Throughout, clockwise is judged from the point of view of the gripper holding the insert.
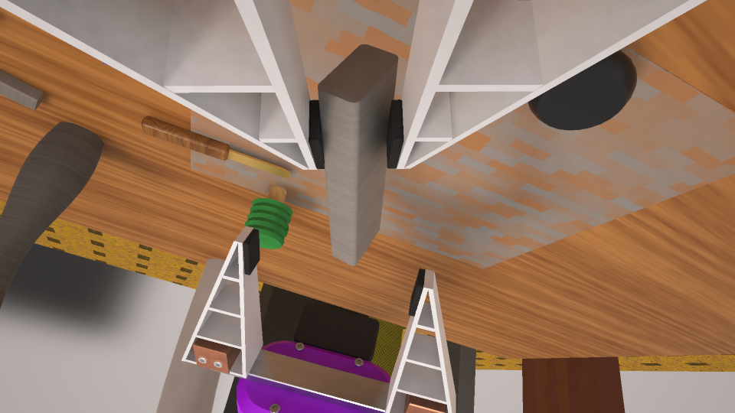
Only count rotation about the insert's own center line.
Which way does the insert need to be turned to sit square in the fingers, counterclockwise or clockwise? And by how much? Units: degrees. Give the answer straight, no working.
counterclockwise, 31°

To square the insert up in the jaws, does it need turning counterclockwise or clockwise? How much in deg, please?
counterclockwise, 31°

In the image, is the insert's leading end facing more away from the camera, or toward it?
away
